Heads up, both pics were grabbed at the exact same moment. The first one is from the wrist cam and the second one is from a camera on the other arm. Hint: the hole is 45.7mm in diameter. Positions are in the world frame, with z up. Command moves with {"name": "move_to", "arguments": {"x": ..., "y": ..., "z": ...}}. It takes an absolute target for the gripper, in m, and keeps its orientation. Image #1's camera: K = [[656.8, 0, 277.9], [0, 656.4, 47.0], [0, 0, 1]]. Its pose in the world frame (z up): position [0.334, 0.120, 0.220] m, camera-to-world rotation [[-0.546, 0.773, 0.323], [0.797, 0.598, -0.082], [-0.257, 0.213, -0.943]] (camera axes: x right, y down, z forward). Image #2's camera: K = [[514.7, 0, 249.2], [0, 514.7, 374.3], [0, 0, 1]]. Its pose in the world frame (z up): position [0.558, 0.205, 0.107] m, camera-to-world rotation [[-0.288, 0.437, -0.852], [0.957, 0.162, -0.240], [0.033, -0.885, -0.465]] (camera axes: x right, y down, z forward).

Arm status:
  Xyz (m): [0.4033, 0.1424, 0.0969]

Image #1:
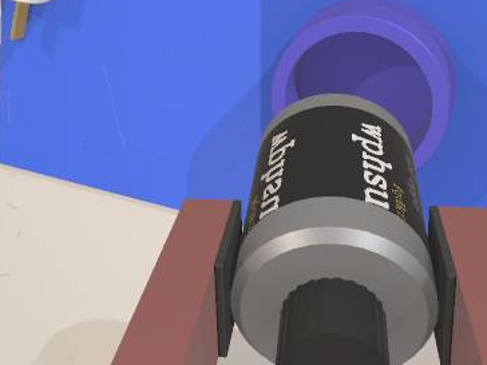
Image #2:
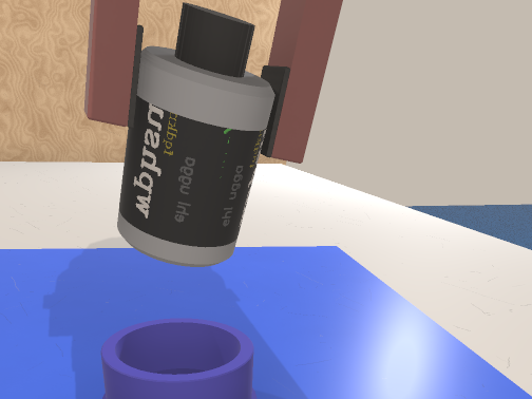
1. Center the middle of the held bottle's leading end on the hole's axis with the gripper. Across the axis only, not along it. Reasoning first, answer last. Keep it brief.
Now at [0.4033, 0.1424, 0.0969]
Move by [-0.0015, -0.0011, 0.0000]
x: 0.4033 - 0.0015 = 0.4018
y: 0.1424 - 0.0011 = 0.1413
z: 0.0969 + 0.0000 = 0.0969
Final answer: {"name": "move_to", "arguments": {"x": 0.4018, "y": 0.1413, "z": 0.0969}}
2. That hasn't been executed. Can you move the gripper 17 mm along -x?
{"name": "move_to", "arguments": {"x": 0.3863, "y": 0.1424, "z": 0.0969}}
